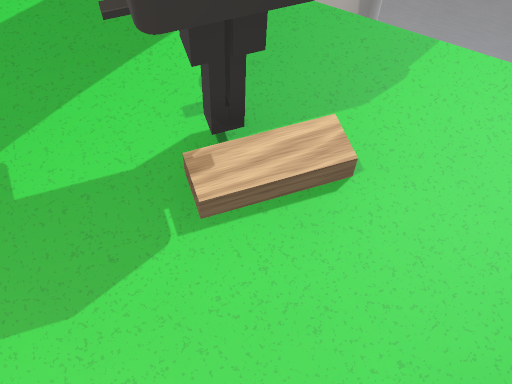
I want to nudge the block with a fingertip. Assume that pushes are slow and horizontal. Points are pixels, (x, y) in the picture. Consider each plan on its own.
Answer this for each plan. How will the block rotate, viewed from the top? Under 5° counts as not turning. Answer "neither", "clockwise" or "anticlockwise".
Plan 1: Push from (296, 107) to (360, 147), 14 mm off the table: clockwise
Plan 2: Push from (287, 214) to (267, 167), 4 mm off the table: neither
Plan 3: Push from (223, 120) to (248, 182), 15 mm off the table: anticlockwise
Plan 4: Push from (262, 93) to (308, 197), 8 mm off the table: clockwise
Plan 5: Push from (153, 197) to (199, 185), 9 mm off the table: neither
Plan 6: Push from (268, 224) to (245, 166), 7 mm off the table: clockwise
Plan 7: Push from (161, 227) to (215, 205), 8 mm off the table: neither
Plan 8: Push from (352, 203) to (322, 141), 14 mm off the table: anticlockwise
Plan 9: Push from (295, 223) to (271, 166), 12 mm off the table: neither
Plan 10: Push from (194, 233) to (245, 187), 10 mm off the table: clockwise
